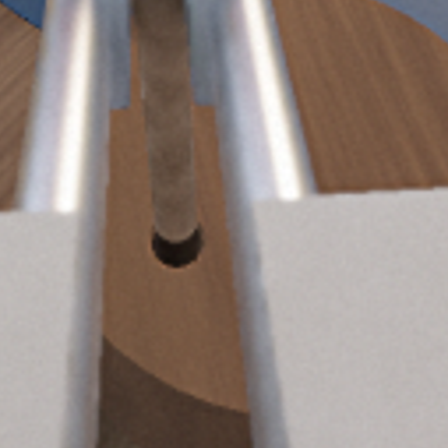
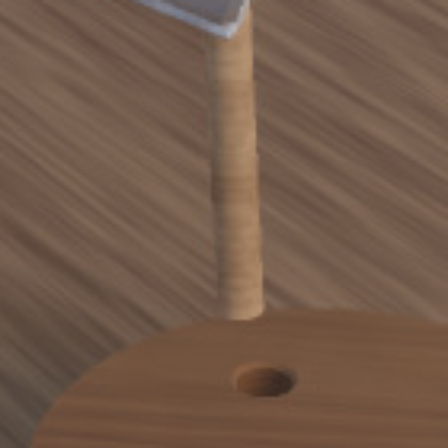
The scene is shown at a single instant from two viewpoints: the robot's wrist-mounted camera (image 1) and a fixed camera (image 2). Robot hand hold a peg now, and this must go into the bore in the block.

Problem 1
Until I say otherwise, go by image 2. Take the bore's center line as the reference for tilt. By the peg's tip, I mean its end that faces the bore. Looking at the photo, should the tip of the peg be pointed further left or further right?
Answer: It should be pointed further left.

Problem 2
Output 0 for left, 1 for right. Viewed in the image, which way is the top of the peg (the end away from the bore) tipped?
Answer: 0

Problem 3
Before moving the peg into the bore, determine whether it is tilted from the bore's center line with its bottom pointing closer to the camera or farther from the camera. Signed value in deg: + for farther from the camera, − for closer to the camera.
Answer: -2.4

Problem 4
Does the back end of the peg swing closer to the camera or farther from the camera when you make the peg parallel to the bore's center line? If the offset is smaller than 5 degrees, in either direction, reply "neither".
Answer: neither

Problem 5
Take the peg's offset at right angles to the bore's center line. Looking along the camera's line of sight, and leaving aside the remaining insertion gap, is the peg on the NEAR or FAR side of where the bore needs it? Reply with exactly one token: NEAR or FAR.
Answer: FAR

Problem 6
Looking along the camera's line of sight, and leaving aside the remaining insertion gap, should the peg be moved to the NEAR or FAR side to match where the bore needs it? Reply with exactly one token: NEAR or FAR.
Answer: NEAR

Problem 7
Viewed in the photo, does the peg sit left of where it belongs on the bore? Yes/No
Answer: Yes

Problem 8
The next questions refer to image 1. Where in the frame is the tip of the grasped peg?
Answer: x=175, y=220

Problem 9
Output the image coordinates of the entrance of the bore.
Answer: x=176, y=240

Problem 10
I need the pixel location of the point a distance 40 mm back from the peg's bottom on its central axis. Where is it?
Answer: x=161, y=33

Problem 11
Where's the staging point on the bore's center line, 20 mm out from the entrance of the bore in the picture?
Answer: x=174, y=155

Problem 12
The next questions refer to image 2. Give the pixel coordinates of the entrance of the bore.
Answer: x=264, y=379

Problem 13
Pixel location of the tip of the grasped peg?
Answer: x=240, y=309

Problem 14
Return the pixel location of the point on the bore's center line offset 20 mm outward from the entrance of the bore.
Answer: x=264, y=247

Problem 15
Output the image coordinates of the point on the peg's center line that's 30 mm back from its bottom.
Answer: x=230, y=100

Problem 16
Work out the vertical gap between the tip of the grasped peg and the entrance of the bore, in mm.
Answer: 10.1 mm

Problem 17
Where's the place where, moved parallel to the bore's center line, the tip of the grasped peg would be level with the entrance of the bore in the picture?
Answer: x=240, y=374

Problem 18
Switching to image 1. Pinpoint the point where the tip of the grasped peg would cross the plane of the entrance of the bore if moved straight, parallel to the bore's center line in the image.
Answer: x=176, y=262
